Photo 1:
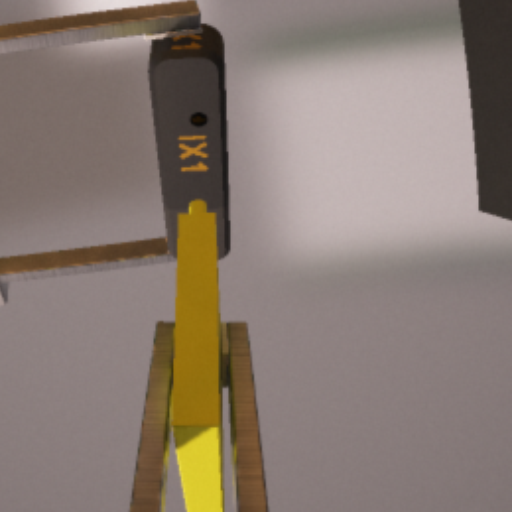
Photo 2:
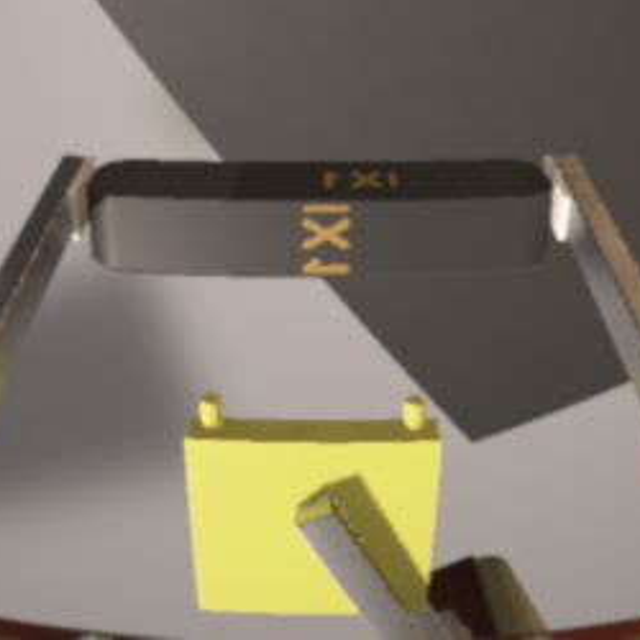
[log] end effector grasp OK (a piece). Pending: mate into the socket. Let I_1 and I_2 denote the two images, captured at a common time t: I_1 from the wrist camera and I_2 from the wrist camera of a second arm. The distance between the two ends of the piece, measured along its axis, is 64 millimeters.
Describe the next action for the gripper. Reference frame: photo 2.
It's lined up and straight, so guide it straight in.
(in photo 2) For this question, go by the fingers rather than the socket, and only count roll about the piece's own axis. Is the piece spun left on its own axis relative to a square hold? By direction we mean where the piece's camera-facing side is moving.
Yes
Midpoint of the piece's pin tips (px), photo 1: (202, 260)
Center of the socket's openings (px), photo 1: (202, 175)
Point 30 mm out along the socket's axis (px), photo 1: (201, 247)
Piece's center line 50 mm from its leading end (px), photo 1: (202, 426)
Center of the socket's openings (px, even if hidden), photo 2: (313, 252)
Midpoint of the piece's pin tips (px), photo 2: (312, 399)
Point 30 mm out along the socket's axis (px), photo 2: (314, 381)
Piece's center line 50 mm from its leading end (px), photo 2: (312, 564)
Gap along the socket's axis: 35 mm
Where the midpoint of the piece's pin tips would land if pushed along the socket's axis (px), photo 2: (312, 252)
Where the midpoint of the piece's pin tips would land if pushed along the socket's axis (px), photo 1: (202, 176)
